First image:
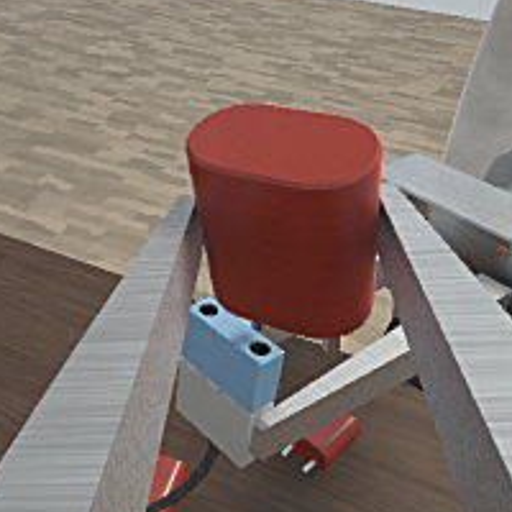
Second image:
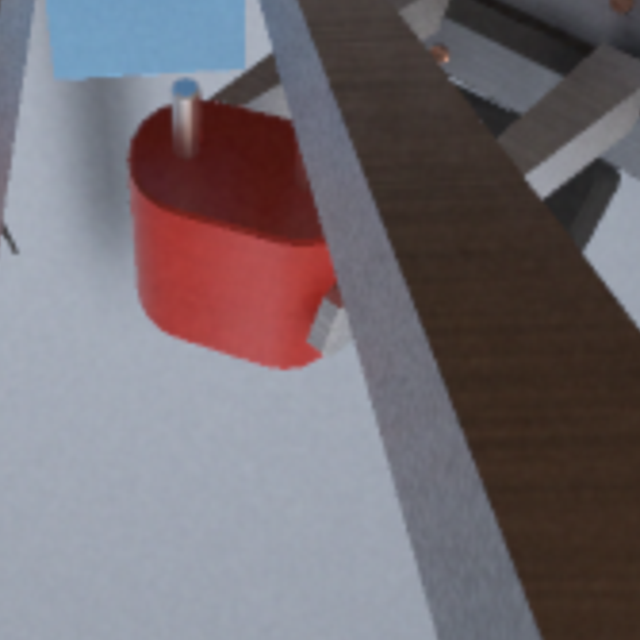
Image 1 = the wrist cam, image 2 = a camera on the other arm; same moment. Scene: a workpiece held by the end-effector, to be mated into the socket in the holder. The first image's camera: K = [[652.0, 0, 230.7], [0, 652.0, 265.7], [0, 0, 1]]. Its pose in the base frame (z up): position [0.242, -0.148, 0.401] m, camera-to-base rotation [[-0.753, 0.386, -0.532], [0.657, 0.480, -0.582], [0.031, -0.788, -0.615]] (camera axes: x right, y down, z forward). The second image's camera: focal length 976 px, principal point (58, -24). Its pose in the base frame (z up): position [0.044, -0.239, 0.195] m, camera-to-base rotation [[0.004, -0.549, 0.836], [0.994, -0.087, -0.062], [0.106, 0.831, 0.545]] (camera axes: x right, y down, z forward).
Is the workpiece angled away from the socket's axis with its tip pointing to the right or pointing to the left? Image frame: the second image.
right

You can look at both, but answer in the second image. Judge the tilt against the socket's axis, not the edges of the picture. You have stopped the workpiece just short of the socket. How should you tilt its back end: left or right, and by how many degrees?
Right, 2°

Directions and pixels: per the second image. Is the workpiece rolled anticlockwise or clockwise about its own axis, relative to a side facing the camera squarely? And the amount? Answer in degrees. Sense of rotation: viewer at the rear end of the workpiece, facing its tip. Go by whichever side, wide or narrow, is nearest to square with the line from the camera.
10° anticlockwise

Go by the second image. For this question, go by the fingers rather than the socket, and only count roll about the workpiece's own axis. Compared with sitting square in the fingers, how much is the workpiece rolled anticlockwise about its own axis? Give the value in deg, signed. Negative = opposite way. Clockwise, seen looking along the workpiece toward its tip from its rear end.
-25

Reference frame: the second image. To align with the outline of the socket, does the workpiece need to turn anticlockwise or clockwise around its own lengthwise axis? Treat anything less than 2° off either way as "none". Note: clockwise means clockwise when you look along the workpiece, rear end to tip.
clockwise

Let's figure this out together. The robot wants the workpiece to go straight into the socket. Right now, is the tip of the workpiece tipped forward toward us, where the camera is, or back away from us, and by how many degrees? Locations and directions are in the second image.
Forward toward us, 17 degrees.

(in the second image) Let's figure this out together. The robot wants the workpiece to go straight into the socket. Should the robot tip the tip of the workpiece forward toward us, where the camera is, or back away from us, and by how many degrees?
Back away from us, 17 degrees.

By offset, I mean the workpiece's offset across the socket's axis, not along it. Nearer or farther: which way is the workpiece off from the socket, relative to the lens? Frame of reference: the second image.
Nearer

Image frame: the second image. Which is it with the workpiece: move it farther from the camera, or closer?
Move it farther from the camera, 5.9 mm.

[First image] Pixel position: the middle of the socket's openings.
(233, 328)

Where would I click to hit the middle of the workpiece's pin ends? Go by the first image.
(294, 336)

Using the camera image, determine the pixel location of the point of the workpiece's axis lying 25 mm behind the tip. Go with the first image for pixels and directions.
(289, 263)

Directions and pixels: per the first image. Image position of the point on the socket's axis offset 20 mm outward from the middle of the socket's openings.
(243, 262)

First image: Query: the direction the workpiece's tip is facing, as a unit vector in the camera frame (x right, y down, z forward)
[0.12, 0.71, 0.69]

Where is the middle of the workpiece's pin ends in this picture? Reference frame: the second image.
(249, 101)

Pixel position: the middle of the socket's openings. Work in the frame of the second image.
(148, 60)

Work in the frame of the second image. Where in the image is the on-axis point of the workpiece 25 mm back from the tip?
(243, 199)

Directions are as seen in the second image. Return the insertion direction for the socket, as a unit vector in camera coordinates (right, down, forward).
[-0.09, -0.89, -0.44]

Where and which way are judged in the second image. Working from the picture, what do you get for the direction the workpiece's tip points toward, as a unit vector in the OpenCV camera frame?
[-0.09, -0.72, -0.69]

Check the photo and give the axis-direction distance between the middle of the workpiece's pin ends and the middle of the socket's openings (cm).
0.37

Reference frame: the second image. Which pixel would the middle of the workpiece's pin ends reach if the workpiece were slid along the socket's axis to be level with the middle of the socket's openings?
(249, 79)

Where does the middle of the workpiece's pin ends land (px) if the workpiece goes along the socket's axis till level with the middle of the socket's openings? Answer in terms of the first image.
(292, 348)

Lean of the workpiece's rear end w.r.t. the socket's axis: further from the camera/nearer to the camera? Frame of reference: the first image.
nearer
